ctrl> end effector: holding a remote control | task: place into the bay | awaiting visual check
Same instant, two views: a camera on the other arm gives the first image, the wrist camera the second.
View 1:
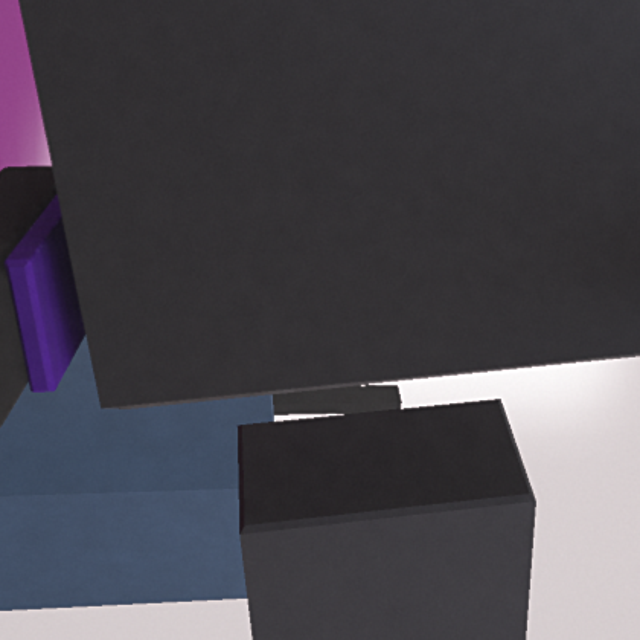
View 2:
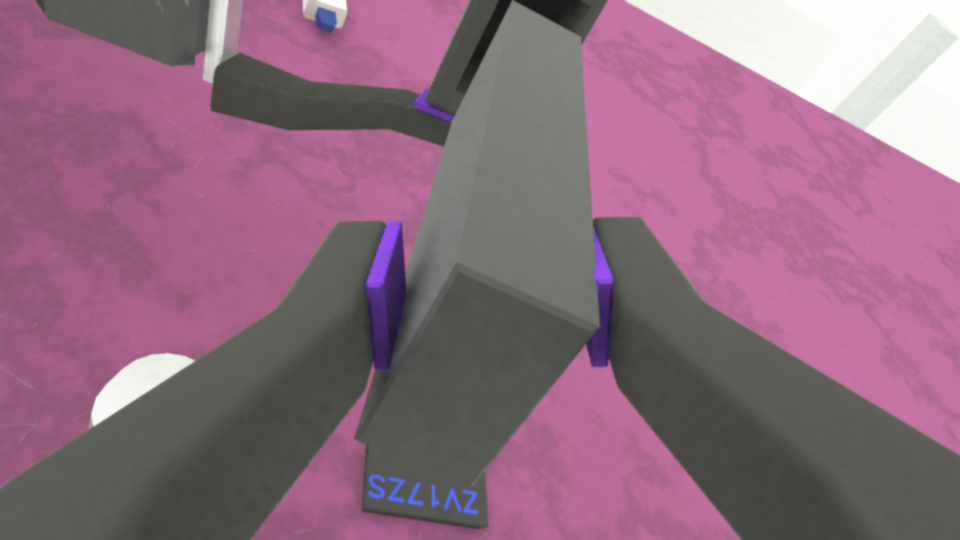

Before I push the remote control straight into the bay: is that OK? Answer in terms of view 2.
Yes. It's lined up and straight, so guide it straight in.
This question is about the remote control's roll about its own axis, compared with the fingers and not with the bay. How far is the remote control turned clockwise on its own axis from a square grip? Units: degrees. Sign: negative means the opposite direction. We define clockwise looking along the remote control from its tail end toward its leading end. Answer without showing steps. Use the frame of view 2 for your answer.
27
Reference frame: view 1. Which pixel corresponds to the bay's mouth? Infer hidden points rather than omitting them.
(373, 291)
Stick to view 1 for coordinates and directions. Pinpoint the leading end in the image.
(379, 457)
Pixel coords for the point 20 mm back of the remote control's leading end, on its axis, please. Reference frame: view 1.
(382, 570)
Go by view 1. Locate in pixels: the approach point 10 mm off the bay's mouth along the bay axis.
(376, 362)
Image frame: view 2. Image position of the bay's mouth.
(520, 50)
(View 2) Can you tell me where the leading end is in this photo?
(514, 79)
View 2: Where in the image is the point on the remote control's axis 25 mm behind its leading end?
(507, 118)
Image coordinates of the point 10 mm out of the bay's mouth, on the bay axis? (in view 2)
(518, 61)
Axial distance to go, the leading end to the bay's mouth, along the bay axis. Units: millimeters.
25 mm
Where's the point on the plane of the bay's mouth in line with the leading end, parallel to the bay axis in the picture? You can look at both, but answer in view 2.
(518, 49)
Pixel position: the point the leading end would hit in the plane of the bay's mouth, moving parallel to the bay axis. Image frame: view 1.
(374, 293)
